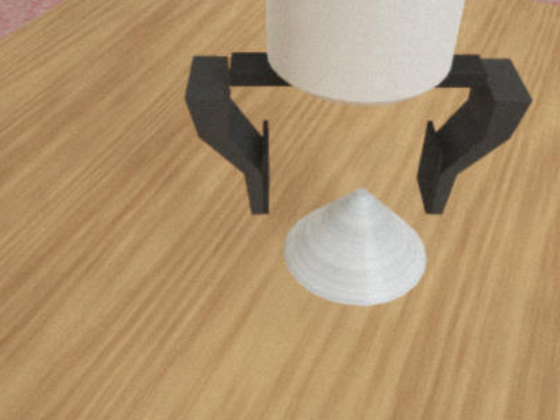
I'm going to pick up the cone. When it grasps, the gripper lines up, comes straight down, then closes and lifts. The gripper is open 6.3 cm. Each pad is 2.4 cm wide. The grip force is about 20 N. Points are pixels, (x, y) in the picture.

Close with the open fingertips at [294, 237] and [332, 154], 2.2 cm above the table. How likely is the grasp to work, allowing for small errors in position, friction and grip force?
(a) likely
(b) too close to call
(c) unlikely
c
